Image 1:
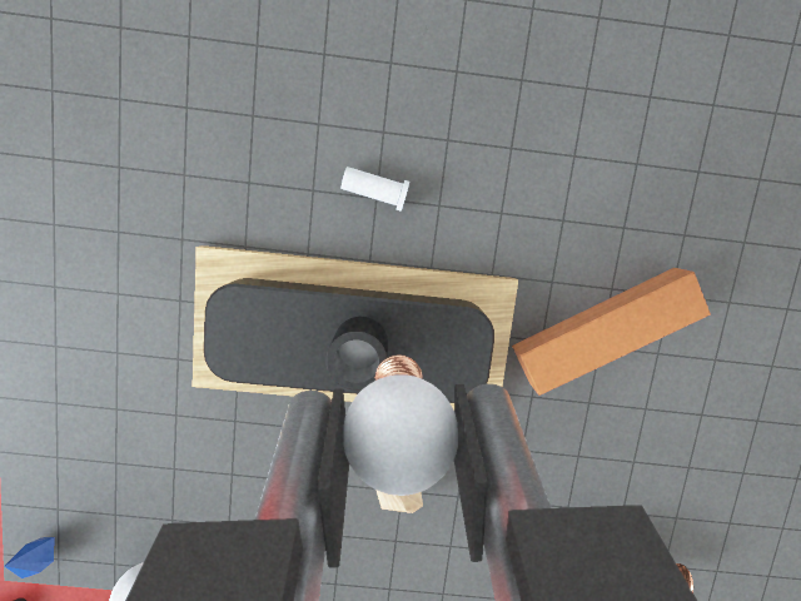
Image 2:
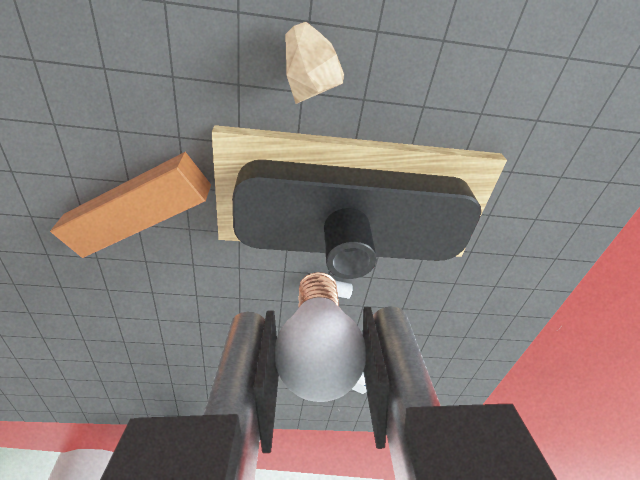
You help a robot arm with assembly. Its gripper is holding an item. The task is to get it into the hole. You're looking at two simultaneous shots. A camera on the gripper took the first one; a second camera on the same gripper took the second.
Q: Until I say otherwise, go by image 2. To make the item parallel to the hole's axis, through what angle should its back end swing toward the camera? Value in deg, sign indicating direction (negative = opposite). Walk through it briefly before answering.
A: If it were straight, the item would be seen about 47° from end-on
It's seen about 40° from end-on
Its back end leans 47 - 40 = 7° toward the camera, so its leading end points away from the camera
Answer: -7

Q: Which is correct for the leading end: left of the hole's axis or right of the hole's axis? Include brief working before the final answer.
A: Leading end at (318, 286), hole at (351, 261)
Gap along the axis ≈ 12.9 mm
Pushed straight in, it lands at (317, 262)
Its miss has a component of 34.2 px left
Scale that way ≈ 2.56 px/mm
Offset = 34.2 / 2.56 = 13.4 mm
Answer: Left

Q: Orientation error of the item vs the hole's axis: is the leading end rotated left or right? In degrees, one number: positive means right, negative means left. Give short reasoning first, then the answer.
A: Leading end at (318, 286)
30 mm back along its center line: (320, 350)
If it were straight, that would be at (320, 358)
The difference has a component of 0.8 px right
At about 3.3 px/mm, that's 0.8 / 3.3 = 0.2 mm
Its back end leans asin(0.2 / 30) = 0° that way
Answer: 0

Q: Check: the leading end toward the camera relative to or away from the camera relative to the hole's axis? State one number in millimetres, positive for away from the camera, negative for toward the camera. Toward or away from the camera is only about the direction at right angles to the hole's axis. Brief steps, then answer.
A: Image 2: leading end at (318, 286), hole at (351, 261)
Image 1: leading end at (398, 375), hole at (356, 361)
Let g be the gap along the axis, d the offset away from image 2's camera, and s the offset to the right in image 2
s ≈ -13.3 mm
In image 2 it looks 7.2 mm out along the axis: 0.69 g + 0.72 d + 0.05 s = 7.2
In image 1 it looks 1.2 mm out along the axis: 0.31 g - 0.9 d + 0.31 s = 1.2
Solving: g = 12.9 mm, d = -1.5 mm
Answer: -1.5
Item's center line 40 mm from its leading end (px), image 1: (401, 457)
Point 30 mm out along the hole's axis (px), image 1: (348, 397)
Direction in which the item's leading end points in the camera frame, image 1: [-0.02, -0.30, 0.95]
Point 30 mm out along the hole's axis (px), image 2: (359, 323)
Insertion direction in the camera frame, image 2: [-0.03, -0.64, 0.77]
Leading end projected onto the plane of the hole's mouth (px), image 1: (398, 361)

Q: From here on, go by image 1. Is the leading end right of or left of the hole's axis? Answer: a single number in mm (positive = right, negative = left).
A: 13.4

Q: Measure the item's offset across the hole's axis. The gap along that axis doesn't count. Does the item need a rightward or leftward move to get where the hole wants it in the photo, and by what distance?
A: Leftward, 13.4 mm
